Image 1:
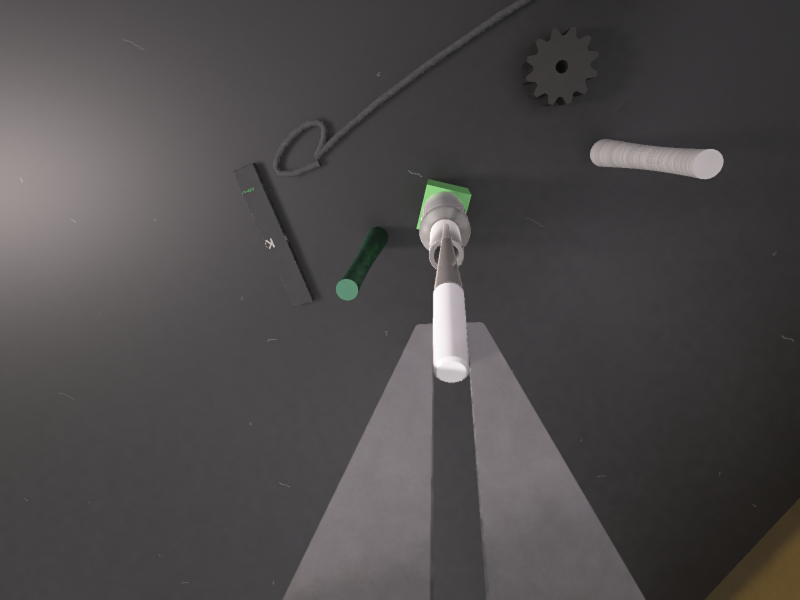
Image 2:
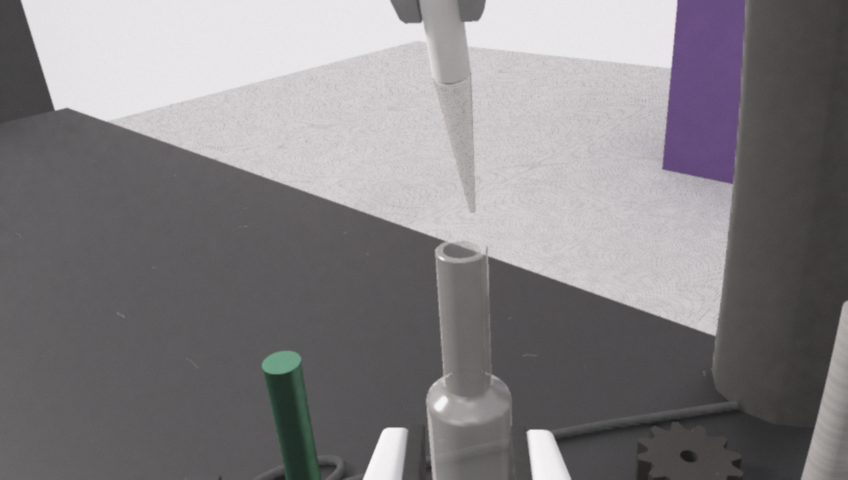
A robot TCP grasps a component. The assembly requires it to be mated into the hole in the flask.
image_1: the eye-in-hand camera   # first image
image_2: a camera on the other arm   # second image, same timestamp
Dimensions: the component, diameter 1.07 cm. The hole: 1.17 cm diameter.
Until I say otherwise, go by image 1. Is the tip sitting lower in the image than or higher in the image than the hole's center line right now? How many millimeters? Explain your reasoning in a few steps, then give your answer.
Tip at [446, 225], hole at [446, 255]
Gap along the axis ≈ 6.5 mm
Pushed straight in, it lands at [445, 222]
Its miss has a component of 32.6 px toward the top of the picture
Scale that way ≈ 2.17 px/mm
Offset = 32.6 / 2.17 = 15.0 mm
Answer: 15.0 mm higher
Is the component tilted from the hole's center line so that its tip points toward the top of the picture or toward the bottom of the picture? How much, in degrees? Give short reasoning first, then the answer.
Tip at [446, 225]
50 mm back along its center line: [448, 293]
If it were straight, that would be at [448, 252]
The difference has a component of 43.0 px toward the bottom of the picture
At about 2.79 px/mm, that's 43.0 / 2.79 = 15.4 mm
Its tail end leans asin(15.4 / 50) = 18° that way, so its tip points toward the top of the picture
Answer: 18 deg up
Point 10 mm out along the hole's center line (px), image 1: [446, 261]
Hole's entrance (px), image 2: [461, 249]
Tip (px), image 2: [472, 210]
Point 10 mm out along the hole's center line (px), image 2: [460, 220]
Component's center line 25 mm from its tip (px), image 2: [463, 149]
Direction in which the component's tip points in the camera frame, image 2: [0.16, 0.72, 0.68]
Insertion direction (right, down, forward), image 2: [0.07, 0.90, 0.44]
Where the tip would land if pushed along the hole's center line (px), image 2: [473, 228]
